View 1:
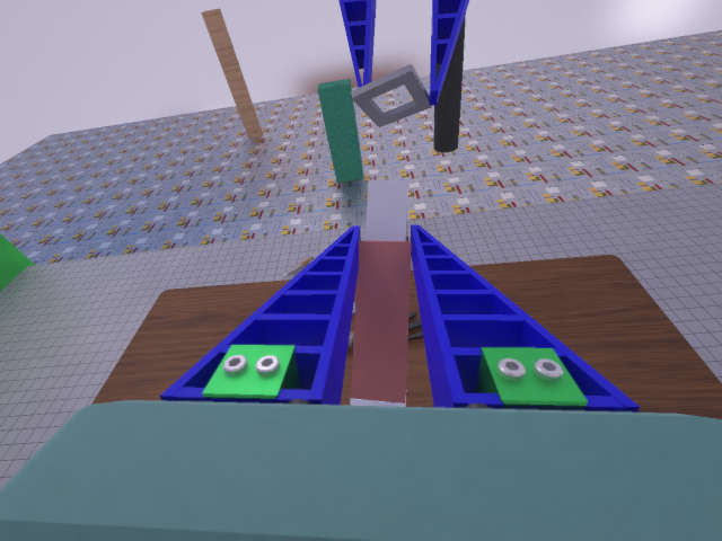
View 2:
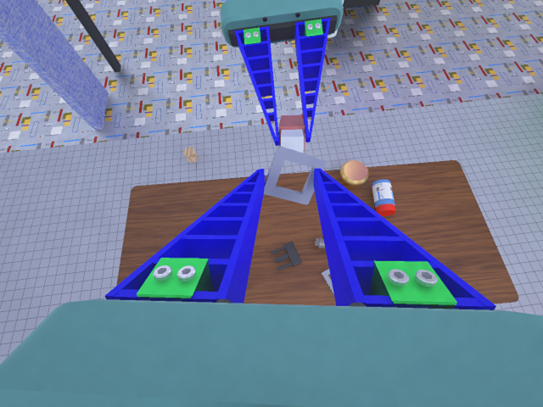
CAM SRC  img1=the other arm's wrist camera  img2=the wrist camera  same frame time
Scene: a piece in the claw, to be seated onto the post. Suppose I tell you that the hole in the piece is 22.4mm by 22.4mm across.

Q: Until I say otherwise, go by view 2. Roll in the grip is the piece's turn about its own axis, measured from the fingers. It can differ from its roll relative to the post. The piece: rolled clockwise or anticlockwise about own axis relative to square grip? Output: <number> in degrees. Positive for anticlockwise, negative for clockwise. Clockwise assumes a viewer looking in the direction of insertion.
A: -20

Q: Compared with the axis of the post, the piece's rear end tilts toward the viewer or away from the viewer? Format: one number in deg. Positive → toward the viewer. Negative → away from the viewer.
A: -2

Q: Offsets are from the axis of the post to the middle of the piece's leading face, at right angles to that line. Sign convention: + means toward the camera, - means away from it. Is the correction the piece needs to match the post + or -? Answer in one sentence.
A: The correction is +.

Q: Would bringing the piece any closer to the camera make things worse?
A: No

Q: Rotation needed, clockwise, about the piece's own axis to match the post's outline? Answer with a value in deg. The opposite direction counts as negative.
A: -20

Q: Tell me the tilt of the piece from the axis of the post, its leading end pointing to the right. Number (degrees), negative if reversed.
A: -8

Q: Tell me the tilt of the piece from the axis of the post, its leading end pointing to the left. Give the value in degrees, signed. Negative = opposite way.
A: 8

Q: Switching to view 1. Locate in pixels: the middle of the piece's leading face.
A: [393, 102]

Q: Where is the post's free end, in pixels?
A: [389, 186]

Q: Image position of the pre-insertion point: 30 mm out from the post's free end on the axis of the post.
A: [391, 136]

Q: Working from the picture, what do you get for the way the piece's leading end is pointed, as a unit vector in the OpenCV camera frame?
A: [0.09, 0.99, -0.13]

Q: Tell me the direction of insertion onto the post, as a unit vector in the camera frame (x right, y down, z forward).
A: [-0.05, 0.99, -0.09]

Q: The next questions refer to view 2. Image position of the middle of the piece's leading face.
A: [293, 175]

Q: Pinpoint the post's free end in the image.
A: [292, 148]

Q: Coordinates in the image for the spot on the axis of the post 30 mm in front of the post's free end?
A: [292, 157]

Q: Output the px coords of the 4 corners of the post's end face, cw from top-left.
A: [280, 137], [303, 136], [303, 159], [281, 159]

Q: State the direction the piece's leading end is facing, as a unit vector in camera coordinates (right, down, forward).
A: [-0.09, -0.48, 0.87]

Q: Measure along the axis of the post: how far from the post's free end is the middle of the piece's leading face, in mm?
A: 54 mm

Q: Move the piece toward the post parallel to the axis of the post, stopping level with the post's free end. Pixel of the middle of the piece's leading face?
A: [292, 154]

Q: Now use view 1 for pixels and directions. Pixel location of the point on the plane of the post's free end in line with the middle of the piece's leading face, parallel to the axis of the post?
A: [389, 190]

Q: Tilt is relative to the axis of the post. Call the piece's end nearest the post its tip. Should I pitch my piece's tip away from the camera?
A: Yes.

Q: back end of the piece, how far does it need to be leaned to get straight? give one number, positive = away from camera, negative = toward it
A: -2°
